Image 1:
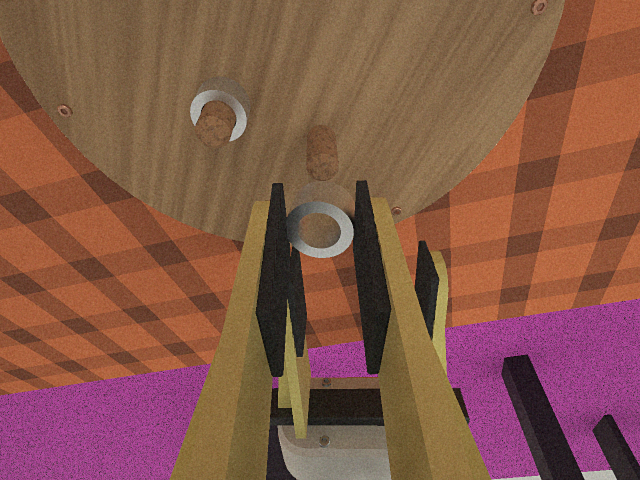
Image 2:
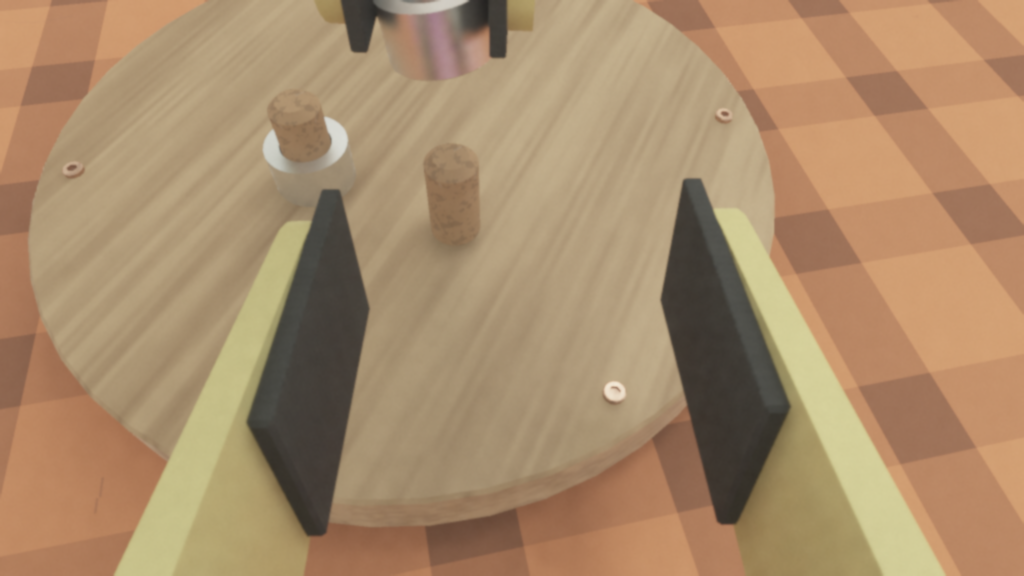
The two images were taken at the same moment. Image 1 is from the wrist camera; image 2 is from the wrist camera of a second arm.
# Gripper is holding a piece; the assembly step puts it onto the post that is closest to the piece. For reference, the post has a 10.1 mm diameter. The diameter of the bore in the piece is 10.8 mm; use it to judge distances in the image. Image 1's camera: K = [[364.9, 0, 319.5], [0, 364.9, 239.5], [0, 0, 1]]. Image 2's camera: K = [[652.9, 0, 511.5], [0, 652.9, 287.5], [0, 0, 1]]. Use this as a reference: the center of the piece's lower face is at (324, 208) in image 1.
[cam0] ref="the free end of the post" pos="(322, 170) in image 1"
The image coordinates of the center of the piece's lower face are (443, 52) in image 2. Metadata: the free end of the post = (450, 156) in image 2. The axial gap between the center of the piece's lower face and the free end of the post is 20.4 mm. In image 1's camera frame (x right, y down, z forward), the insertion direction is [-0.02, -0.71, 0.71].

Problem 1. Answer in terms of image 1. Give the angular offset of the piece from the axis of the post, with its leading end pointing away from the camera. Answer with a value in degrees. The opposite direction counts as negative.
8.1
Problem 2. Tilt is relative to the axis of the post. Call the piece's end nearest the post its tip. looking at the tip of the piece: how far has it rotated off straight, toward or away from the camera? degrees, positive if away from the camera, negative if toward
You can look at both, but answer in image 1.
+8.1°
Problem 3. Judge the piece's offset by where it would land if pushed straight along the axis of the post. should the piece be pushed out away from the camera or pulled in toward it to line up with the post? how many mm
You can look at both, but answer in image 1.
pushed out away from the camera, 1.9 mm
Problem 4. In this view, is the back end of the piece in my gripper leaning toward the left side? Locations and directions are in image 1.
Yes
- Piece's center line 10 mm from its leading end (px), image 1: (319, 230)
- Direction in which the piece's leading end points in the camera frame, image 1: [0.13, -0.60, 0.79]
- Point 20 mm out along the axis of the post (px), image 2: (443, 62)
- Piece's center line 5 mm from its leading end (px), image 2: (437, 21)
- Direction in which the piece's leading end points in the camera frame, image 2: [0.12, 0.66, 0.74]
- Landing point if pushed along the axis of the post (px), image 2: (450, 148)
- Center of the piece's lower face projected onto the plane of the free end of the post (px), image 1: (322, 165)
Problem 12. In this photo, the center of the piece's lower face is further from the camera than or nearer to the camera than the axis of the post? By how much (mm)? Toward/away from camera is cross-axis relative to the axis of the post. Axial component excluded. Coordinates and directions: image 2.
Further, 1.8 mm
